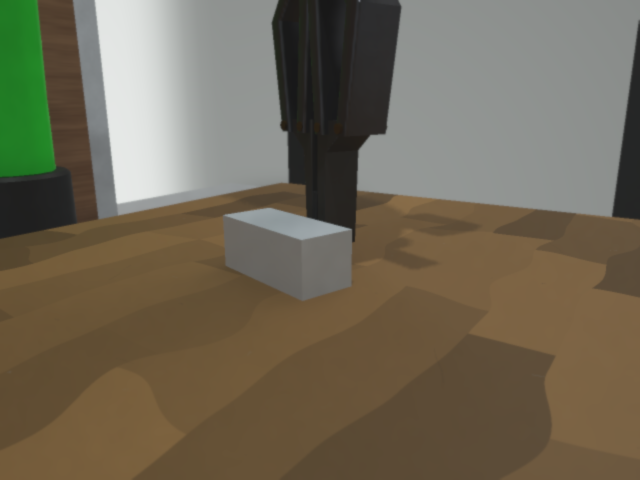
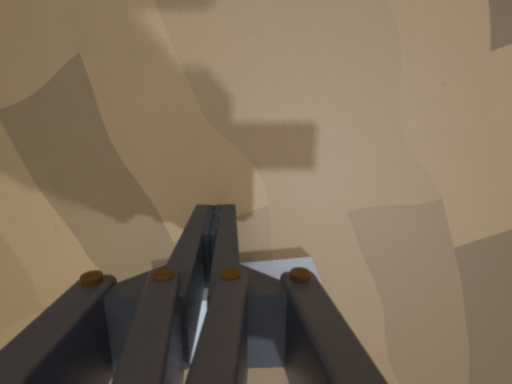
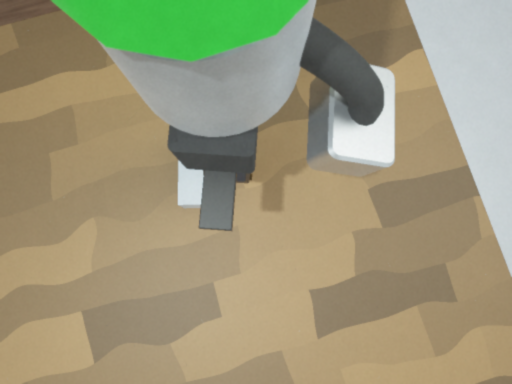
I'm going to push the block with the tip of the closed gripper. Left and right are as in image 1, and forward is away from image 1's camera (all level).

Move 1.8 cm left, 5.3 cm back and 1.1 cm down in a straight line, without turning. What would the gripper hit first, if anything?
The block
